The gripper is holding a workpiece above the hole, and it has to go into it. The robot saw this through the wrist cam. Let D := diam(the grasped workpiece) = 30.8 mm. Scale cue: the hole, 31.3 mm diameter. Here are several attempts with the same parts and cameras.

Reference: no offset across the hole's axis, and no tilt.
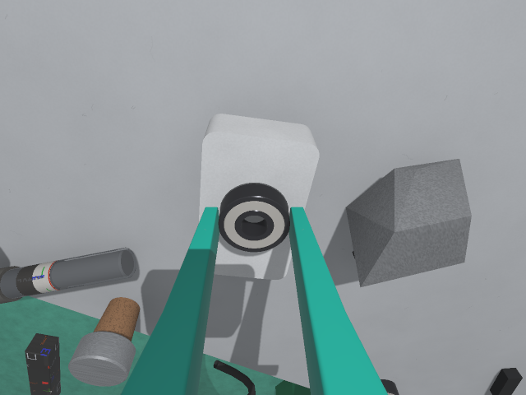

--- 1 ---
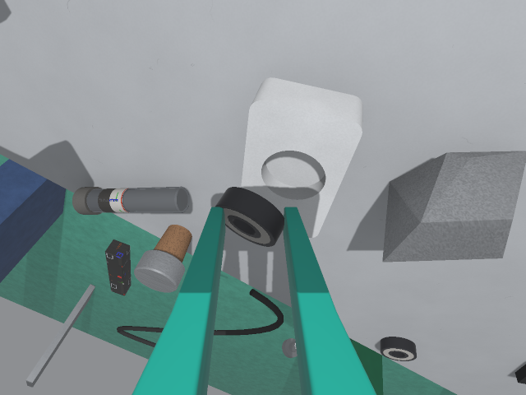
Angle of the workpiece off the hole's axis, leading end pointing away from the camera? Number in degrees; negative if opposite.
-16.8
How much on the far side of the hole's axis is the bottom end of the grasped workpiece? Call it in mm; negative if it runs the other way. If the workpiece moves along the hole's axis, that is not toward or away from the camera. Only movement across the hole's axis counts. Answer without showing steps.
4
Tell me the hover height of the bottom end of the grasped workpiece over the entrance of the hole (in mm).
23 mm
